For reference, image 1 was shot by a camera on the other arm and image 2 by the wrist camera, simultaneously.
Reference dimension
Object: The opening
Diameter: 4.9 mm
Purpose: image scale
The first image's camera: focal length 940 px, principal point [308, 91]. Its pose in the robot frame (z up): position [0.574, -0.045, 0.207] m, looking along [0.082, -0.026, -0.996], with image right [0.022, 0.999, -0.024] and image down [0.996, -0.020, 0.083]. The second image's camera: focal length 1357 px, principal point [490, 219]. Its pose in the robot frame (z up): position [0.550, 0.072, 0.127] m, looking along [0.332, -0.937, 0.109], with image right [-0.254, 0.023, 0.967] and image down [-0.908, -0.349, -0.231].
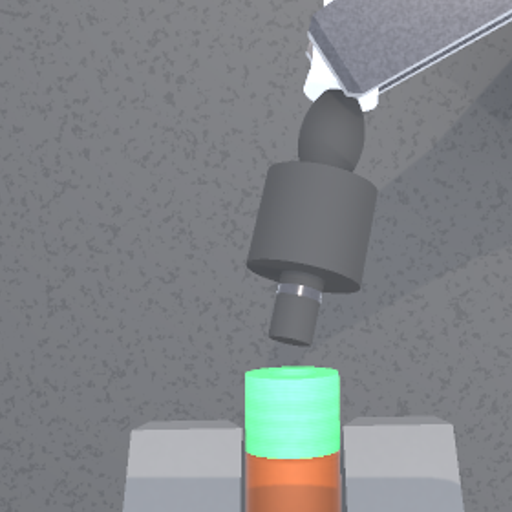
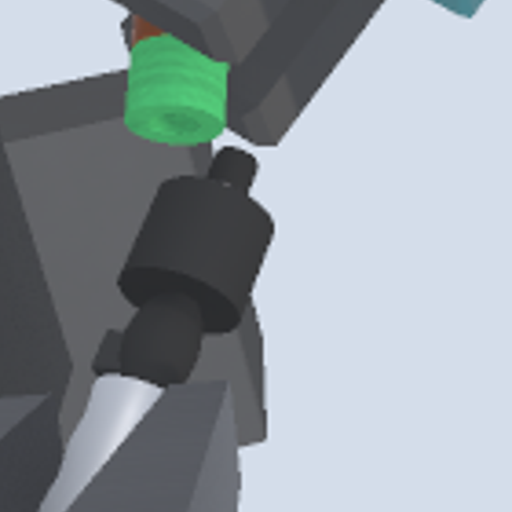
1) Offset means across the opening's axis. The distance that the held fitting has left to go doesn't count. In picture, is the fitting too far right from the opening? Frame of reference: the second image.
Yes

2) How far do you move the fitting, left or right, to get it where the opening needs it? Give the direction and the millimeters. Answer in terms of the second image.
6.2 mm left

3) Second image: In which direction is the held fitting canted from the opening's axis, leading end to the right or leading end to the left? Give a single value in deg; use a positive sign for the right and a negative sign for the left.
16.4

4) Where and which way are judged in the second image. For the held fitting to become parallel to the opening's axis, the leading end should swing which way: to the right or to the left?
left

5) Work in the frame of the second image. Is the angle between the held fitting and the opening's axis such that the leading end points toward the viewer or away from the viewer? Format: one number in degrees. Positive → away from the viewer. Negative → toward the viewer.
9.3

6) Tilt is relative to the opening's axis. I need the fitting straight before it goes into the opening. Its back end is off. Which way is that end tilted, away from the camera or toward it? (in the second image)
Toward the camera.

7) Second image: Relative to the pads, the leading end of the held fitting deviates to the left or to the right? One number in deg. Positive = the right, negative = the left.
17.3
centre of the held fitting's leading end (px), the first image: [289, 341]
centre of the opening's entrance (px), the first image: [292, 372]
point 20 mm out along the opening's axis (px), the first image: [289, 176]
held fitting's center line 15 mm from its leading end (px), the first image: [320, 193]
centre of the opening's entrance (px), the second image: [174, 125]
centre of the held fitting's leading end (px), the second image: [238, 159]
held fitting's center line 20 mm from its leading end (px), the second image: [164, 337]
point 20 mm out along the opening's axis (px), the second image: [160, 322]
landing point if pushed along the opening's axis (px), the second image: [240, 124]
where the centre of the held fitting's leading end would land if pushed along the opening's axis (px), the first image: [290, 381]

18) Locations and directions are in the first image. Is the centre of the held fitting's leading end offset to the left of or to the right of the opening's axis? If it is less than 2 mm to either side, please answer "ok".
ok
